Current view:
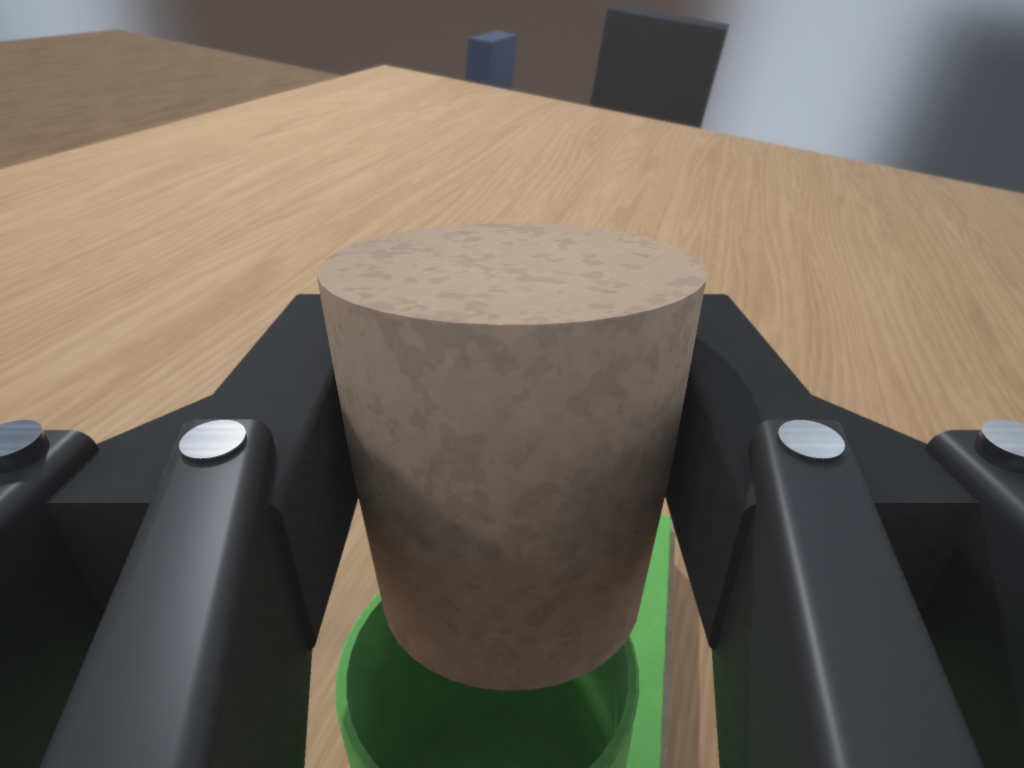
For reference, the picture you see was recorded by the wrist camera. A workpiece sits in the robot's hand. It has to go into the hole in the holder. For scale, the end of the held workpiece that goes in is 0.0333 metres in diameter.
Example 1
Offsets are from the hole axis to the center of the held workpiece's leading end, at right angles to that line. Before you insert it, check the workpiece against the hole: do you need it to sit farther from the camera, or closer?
Closer
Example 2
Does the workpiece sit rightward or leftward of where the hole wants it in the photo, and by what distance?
Rightward, 3.0 mm
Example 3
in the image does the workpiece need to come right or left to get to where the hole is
left
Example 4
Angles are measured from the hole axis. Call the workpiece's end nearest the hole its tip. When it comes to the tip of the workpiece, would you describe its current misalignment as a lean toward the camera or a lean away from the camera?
Toward
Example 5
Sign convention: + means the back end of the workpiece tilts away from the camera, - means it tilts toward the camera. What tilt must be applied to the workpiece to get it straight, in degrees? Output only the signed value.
-8
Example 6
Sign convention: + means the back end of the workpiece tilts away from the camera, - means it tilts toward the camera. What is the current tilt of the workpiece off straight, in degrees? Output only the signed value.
+8
